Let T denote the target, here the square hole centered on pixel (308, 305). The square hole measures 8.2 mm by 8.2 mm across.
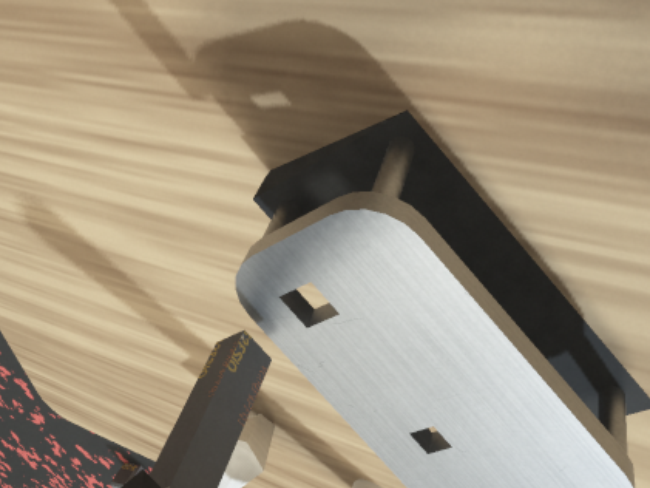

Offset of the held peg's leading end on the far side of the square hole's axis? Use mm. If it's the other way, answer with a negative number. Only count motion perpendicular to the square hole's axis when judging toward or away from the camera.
+13

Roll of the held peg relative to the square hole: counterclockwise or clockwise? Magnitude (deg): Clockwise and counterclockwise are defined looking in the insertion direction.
0.0°

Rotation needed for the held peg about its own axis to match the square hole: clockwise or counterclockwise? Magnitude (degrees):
0.0°

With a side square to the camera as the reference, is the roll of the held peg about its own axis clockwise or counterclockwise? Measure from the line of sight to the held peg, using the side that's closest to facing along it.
Clockwise

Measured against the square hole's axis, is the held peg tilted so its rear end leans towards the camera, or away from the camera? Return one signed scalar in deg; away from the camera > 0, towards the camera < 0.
0.0

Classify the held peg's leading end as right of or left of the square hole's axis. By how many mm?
Left, 8 mm

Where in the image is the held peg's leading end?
[244, 350]

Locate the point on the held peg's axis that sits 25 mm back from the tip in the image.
[193, 460]

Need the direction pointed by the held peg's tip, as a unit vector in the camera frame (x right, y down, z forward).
[0.36, -0.46, 0.81]

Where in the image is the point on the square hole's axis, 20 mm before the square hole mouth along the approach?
[275, 388]

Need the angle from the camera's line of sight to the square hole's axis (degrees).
46.1°

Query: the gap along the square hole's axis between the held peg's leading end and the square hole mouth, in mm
5 mm

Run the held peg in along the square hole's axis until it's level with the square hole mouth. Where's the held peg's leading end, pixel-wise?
[253, 331]

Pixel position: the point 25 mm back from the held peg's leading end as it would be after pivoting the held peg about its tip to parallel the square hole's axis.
[193, 460]
